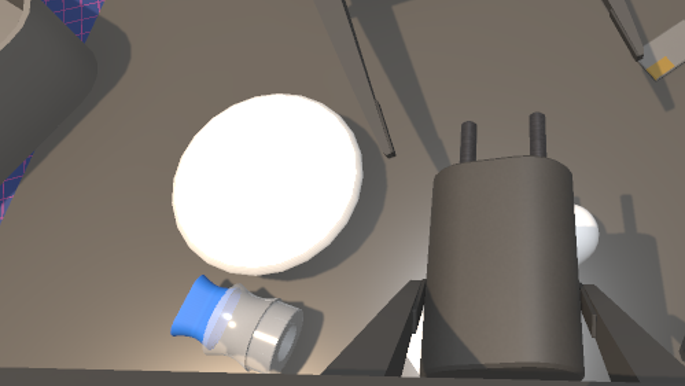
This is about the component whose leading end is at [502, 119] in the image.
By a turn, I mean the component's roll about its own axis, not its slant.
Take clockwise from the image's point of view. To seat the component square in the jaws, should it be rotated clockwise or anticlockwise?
Clockwise

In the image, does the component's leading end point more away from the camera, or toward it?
Away

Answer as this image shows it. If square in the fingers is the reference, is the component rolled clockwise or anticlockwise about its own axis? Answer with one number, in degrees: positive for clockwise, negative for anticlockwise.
-16.6

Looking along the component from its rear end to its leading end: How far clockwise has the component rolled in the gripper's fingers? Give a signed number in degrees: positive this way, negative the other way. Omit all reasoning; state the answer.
-16.6
